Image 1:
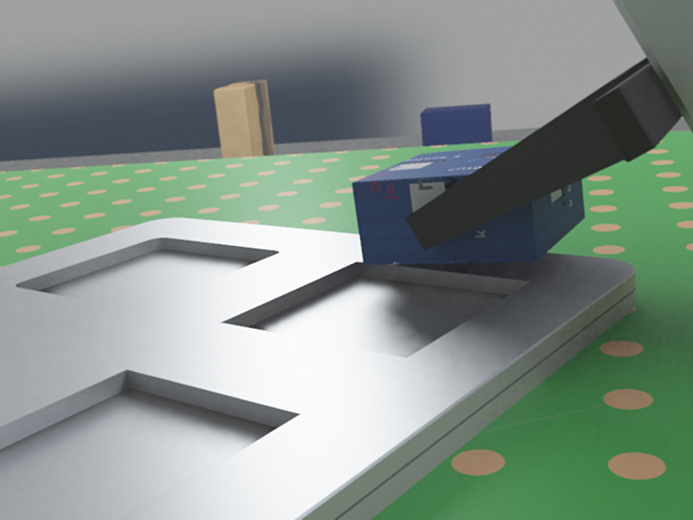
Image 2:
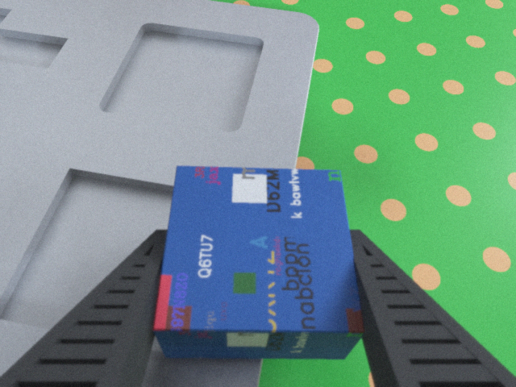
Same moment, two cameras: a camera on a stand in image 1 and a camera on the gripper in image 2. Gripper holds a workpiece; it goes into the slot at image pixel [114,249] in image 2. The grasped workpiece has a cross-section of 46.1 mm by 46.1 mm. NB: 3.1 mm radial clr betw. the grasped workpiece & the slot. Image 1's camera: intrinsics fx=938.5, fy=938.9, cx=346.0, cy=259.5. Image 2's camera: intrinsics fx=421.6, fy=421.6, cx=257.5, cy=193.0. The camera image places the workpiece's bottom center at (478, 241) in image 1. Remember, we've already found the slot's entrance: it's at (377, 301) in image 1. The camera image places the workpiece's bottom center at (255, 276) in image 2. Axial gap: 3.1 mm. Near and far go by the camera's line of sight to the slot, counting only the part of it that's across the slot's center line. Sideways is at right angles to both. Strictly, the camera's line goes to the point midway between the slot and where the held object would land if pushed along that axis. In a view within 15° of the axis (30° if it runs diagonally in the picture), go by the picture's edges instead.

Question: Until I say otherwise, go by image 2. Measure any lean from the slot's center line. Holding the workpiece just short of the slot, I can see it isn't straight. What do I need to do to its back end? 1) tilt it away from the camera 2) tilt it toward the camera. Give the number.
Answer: 2

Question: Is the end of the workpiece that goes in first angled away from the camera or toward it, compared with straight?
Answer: toward

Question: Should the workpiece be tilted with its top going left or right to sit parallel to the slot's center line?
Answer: left

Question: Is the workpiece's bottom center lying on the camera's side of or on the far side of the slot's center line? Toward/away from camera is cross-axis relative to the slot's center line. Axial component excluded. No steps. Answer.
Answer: camera's side

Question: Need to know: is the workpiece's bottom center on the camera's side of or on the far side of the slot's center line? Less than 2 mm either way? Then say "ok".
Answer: camera's side

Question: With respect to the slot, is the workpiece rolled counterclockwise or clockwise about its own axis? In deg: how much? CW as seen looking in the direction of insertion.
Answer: 10.6° counterclockwise

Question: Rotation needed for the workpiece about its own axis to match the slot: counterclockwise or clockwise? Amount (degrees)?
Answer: 10.6° clockwise
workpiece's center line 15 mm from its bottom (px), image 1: (471, 185)
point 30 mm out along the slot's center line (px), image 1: (365, 175)
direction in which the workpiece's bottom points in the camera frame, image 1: [0.14, 0.97, 0.22]
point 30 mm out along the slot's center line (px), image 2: (82, 197)
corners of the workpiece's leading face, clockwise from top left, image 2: (183, 208), (326, 212), (344, 359), (165, 358)
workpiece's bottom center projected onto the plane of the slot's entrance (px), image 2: (255, 280)
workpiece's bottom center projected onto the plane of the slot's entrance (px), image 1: (478, 252)
